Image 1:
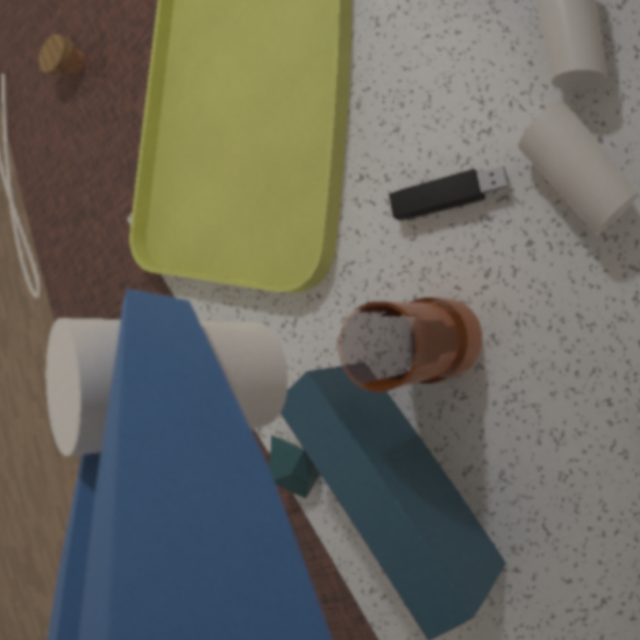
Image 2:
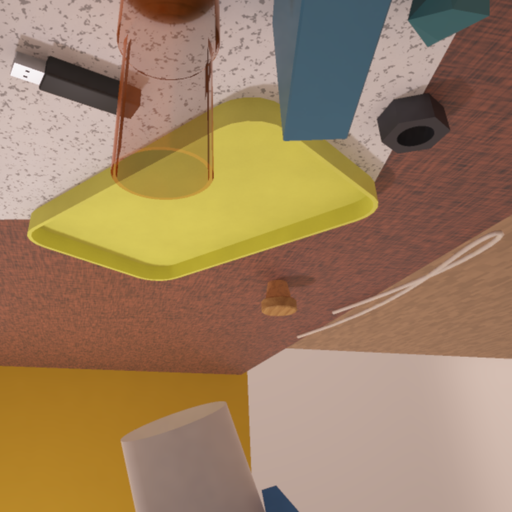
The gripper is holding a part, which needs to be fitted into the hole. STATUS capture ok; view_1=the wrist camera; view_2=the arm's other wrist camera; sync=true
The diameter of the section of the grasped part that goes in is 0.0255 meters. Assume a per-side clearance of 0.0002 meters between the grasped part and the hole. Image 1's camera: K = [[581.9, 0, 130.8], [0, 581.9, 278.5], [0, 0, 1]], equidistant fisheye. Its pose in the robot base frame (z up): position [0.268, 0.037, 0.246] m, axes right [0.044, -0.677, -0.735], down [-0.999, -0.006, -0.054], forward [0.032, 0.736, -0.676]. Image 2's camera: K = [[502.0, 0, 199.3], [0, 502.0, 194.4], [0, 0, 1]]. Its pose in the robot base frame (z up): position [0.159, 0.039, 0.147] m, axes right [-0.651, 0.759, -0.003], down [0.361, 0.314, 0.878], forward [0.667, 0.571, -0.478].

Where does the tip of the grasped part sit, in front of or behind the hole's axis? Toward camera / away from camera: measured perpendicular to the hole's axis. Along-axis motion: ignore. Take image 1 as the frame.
Behind

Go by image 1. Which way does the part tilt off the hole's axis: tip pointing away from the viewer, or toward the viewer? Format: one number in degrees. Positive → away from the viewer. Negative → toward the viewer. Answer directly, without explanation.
-22

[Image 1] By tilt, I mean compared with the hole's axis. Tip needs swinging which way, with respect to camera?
Away from the camera.

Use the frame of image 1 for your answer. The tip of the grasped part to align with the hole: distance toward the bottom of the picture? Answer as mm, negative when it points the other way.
-3

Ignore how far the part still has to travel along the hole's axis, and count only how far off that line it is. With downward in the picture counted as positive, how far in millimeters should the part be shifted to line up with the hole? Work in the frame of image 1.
-3 mm
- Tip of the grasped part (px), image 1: [257, 375]
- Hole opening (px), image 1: [377, 346]
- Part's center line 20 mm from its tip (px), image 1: [177, 380]
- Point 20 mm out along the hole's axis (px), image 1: [350, 349]
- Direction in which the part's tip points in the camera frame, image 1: [0.93, 0.01, 0.36]
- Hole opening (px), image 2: [162, 175]
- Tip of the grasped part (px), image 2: [174, 420]
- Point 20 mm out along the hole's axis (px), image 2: [159, 242]
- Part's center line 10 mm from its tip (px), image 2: [188, 469]
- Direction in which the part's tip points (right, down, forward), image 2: [-0.30, -0.92, 0.26]
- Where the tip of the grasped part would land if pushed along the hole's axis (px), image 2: [180, 173]
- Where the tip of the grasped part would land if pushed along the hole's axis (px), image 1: [368, 359]
